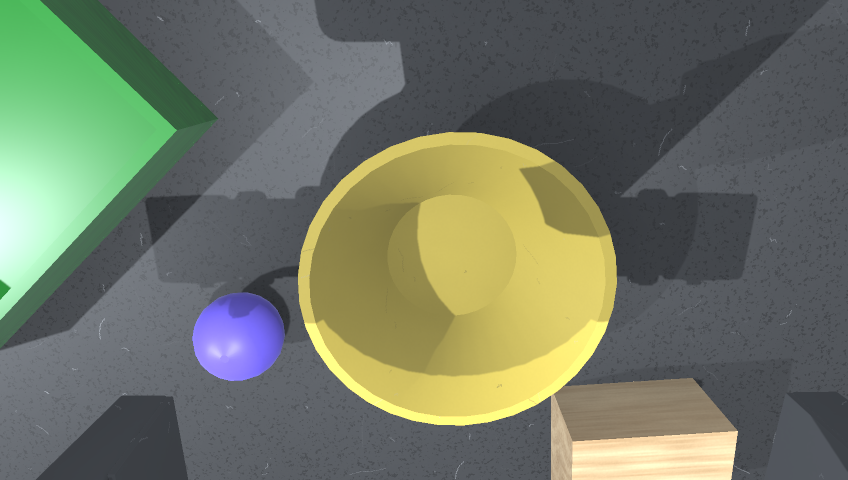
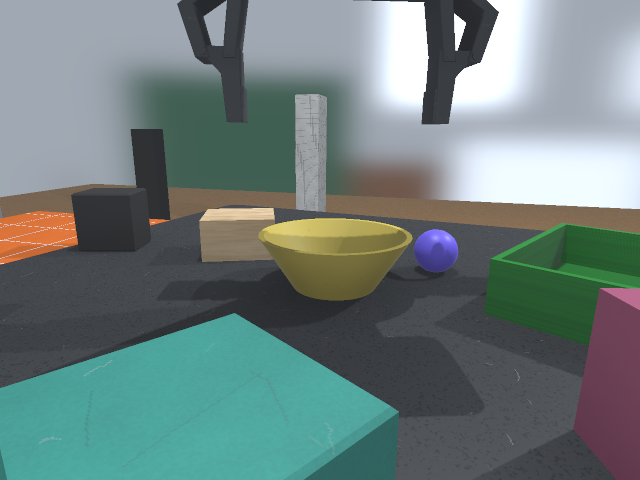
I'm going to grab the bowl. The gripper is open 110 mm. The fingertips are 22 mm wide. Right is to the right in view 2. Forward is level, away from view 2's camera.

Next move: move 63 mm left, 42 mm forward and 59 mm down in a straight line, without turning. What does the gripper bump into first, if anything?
Nothing
